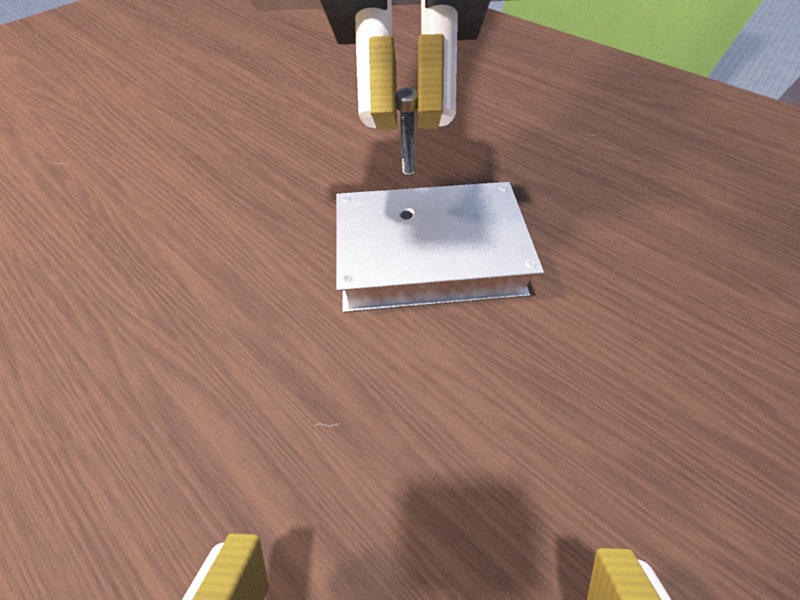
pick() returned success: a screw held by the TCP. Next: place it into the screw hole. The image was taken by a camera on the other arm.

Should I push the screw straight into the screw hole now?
Not yet. Tilt the screw's top 2 degrees to the right, pivoting on its leading end. Then guide it straight in.

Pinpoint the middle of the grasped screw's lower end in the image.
(408, 170)

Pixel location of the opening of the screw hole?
(406, 213)

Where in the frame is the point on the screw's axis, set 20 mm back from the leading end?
(407, 132)

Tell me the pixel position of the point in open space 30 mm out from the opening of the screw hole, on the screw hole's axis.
(407, 168)

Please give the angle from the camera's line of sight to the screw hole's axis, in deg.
45

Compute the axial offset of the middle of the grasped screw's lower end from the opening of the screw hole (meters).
0.029

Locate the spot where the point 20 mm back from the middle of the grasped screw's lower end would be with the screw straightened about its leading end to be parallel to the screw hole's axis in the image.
(409, 131)

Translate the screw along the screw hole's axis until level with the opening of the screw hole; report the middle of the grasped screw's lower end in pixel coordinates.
(407, 214)
